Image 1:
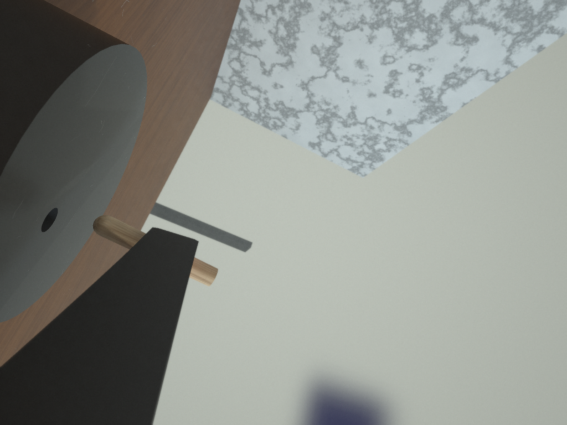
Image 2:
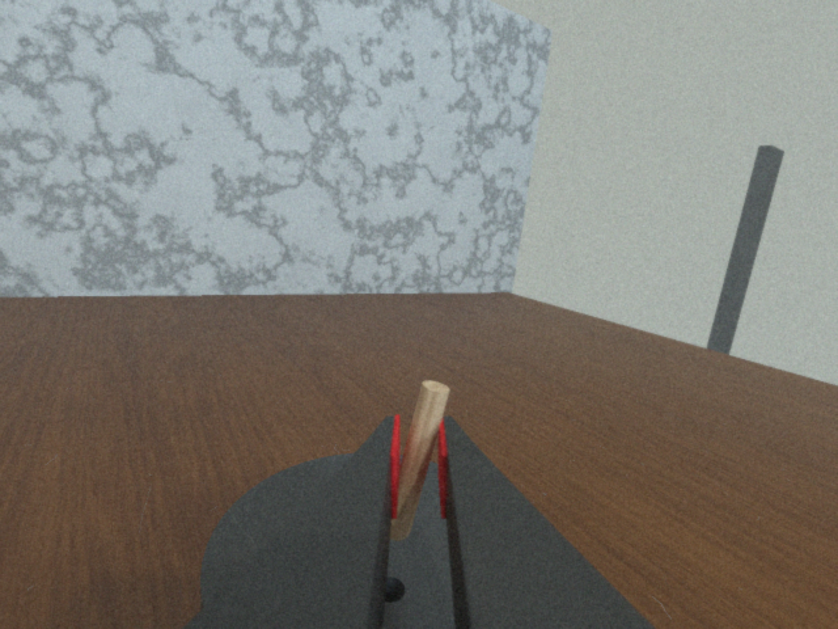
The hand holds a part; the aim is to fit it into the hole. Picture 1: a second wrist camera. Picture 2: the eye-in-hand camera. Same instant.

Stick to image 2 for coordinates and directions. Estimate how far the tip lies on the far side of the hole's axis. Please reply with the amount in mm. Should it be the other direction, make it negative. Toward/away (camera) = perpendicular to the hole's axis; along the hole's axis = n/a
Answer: 6.9
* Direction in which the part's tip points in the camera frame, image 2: [-0.24, 0.95, 0.19]
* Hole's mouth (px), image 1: (49, 219)
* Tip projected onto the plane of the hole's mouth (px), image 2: (391, 568)
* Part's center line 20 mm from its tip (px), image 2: (412, 472)
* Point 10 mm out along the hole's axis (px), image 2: (393, 557)
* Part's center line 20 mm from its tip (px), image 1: (150, 247)
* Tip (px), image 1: (94, 220)
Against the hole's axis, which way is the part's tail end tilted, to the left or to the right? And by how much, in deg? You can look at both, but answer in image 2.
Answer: Right, 8°
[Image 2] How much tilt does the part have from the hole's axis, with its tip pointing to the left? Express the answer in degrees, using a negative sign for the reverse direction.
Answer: 8
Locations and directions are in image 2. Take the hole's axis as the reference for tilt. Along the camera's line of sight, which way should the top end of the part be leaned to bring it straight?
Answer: Toward the camera
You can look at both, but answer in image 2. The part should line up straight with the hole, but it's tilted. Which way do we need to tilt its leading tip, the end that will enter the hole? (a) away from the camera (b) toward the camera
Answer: a
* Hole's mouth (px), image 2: (389, 589)
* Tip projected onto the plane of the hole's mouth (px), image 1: (62, 208)
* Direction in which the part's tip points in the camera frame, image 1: [-0.81, -0.49, -0.33]
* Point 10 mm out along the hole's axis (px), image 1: (83, 232)
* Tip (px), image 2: (394, 537)
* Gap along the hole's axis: 10.3 mm
